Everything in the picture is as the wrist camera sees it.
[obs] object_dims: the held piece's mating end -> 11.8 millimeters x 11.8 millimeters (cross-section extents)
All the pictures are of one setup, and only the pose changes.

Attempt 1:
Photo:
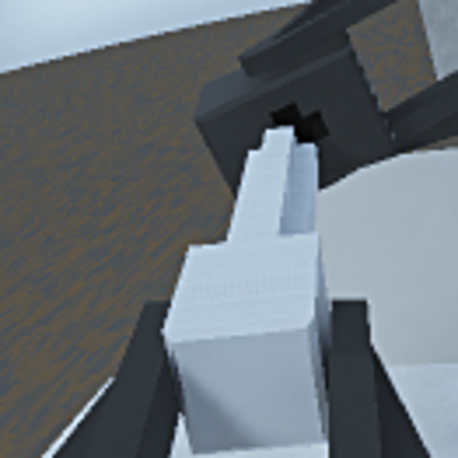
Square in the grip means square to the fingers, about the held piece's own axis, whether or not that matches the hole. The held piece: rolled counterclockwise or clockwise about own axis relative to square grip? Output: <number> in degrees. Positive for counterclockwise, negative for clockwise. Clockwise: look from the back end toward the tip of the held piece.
+6
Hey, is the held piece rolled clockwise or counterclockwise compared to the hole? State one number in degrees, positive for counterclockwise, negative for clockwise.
-18
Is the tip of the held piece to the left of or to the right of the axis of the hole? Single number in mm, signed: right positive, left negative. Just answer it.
-2.3
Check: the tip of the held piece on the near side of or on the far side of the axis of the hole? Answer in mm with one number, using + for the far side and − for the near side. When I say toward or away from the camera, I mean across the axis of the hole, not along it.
+0.3
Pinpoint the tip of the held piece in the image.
(284, 159)
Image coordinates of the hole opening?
(295, 135)
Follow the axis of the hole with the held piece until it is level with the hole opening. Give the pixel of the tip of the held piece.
(283, 137)

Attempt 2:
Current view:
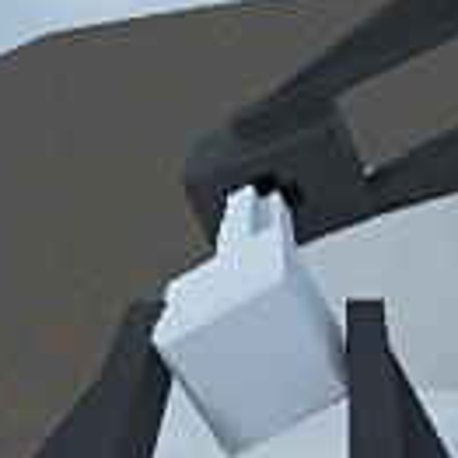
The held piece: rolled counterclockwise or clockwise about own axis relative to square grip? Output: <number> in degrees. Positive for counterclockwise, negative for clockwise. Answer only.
+28
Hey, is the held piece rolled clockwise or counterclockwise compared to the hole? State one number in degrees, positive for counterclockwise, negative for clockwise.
+7
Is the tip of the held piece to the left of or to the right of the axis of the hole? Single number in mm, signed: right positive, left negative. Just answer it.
-2.8
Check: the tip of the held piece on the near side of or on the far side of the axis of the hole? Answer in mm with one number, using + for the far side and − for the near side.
-5.1
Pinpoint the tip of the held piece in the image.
(255, 218)
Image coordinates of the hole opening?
(273, 201)
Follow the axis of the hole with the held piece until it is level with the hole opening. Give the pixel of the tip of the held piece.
(264, 176)

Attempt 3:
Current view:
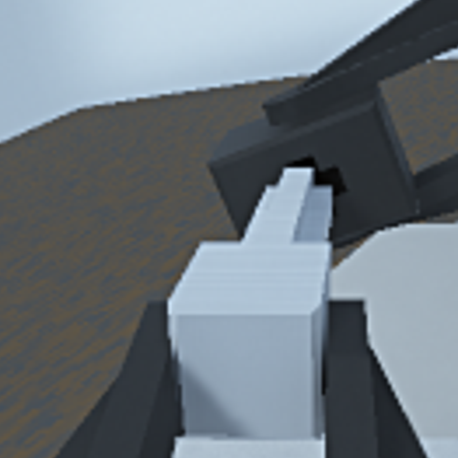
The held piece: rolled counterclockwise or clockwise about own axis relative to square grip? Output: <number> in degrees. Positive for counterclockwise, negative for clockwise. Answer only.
0
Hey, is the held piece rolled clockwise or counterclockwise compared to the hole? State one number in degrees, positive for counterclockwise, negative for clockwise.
-21
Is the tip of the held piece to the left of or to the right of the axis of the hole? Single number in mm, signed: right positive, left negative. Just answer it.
-1.7
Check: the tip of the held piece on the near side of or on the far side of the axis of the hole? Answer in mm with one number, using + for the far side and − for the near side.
+1.6
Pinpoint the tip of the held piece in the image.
(299, 200)
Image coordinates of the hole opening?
(311, 189)
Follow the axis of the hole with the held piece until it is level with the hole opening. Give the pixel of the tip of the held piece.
(300, 195)

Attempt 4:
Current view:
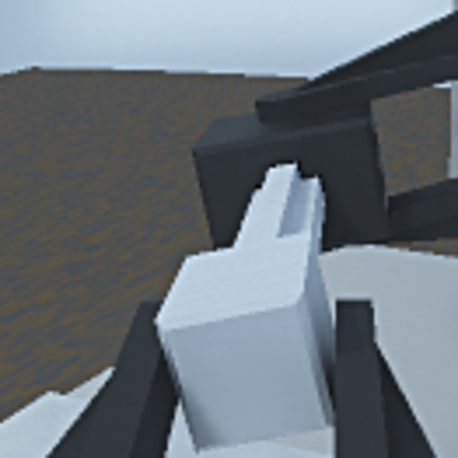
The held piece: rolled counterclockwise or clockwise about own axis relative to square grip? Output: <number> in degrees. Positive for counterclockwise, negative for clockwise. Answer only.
+12
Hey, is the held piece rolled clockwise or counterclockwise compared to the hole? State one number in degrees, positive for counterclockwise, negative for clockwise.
+2
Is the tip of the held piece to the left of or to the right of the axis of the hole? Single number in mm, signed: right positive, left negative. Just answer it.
-0.1
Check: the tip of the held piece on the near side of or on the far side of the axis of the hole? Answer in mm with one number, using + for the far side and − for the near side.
+0.2
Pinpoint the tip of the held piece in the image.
(290, 196)
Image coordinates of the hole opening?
(290, 194)
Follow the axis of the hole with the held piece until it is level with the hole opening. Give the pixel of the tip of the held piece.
(290, 195)

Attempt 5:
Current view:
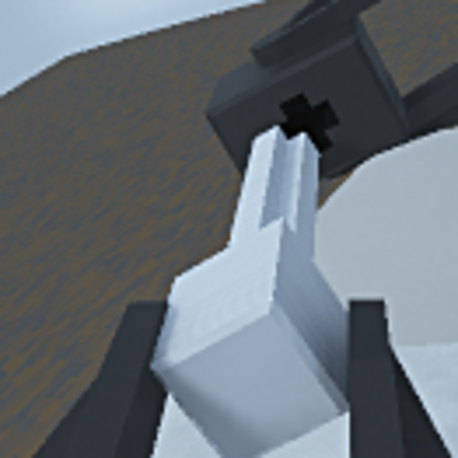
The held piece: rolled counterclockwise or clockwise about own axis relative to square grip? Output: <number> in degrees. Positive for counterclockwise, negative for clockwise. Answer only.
+30
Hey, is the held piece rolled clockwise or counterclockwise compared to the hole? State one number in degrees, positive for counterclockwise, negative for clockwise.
+3
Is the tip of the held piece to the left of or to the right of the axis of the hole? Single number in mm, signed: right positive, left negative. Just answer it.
-3.3
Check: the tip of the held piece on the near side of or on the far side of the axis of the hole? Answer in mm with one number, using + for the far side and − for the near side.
+2.0
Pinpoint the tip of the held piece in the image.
(283, 159)
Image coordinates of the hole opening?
(306, 125)
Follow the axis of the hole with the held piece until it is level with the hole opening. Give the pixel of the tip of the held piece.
(287, 133)

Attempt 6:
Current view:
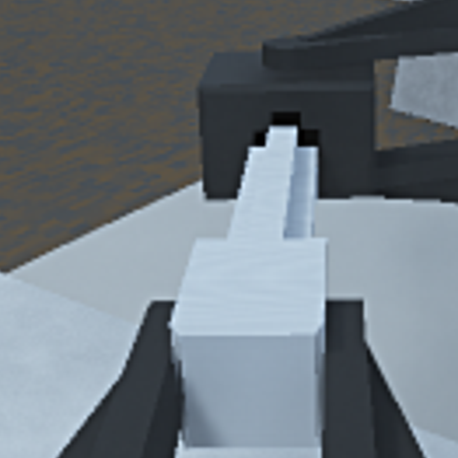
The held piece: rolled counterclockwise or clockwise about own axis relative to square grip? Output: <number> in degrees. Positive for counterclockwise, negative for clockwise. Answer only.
0
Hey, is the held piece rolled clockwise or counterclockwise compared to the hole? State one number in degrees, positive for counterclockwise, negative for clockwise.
0
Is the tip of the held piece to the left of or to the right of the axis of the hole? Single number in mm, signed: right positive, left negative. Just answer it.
0.0
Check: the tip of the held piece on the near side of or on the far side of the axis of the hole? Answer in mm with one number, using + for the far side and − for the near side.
0.0
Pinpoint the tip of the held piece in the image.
(284, 159)
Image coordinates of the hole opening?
(286, 143)
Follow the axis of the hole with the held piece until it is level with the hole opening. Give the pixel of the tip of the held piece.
(286, 143)

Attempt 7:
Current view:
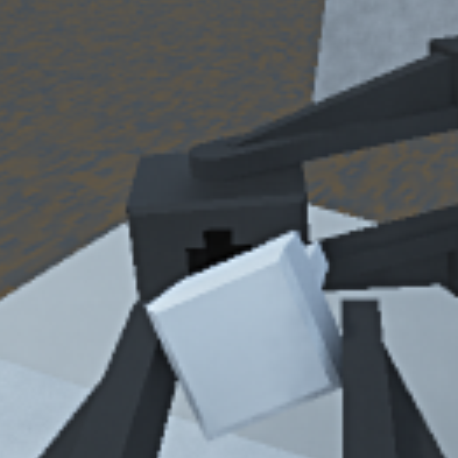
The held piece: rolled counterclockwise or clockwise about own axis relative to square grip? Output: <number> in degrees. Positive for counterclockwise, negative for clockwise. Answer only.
+22
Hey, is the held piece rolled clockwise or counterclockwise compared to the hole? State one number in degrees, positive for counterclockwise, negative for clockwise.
+20
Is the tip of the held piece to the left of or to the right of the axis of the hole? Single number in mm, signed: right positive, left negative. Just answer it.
+13.6
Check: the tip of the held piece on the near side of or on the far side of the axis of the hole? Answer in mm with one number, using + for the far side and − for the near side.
+0.5
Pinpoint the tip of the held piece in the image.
(293, 265)
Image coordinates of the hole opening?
(220, 259)
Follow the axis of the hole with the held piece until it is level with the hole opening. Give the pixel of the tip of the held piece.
(293, 259)

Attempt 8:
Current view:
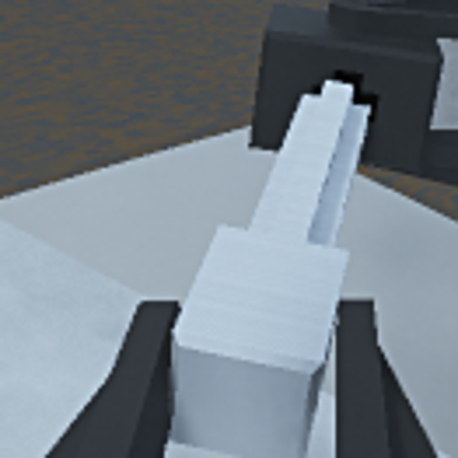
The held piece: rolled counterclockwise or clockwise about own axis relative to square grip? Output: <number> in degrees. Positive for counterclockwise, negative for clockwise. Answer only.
-10
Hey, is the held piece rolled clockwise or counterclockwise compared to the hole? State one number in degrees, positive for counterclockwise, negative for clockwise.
-1
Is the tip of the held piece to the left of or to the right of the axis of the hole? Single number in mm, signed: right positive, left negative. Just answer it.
-1.7
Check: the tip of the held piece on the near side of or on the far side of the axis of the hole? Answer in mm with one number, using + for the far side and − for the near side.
-1.1
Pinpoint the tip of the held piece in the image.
(334, 113)
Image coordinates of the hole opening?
(344, 103)
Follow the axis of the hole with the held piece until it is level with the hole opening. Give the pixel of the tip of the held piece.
(335, 97)
